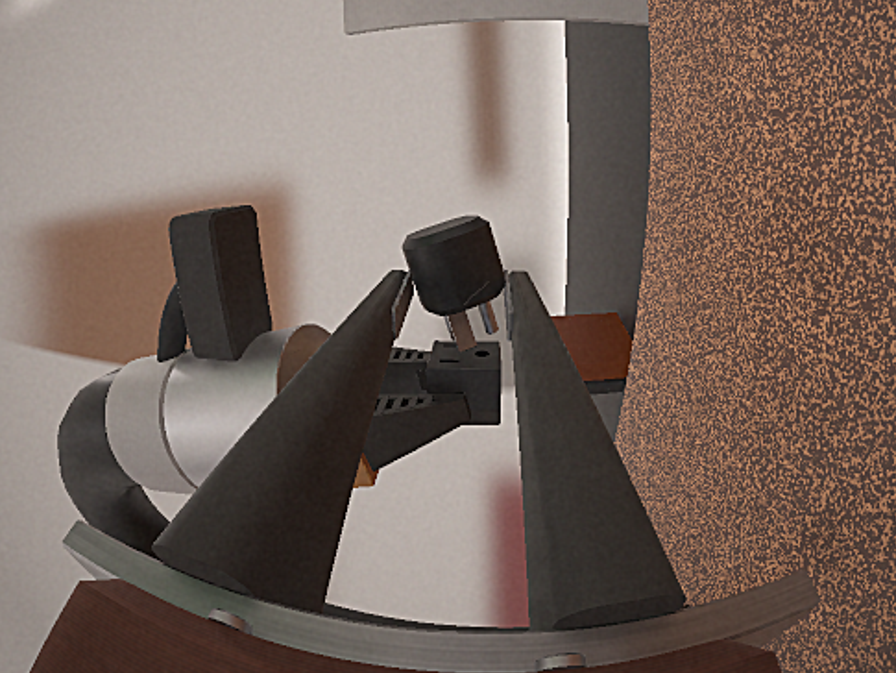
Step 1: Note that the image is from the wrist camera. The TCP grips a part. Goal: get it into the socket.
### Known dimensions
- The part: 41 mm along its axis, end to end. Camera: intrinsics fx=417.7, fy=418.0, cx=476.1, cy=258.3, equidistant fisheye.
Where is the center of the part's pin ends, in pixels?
(477, 337)
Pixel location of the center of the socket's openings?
(465, 353)
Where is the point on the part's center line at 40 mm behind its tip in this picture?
(442, 229)
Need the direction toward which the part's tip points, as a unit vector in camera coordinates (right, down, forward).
[0.29, 0.94, 0.20]
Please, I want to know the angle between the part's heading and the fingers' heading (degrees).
99°
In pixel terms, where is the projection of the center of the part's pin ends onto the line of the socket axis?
(465, 339)
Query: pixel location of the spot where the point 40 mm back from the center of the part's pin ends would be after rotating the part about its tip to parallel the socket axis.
(477, 224)
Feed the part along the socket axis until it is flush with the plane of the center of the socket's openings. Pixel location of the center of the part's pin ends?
(477, 351)
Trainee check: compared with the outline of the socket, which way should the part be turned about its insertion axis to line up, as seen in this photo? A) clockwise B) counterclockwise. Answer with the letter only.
A
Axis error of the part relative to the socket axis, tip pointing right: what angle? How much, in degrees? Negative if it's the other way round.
17
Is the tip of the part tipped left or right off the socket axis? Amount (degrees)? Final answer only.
right, 17°
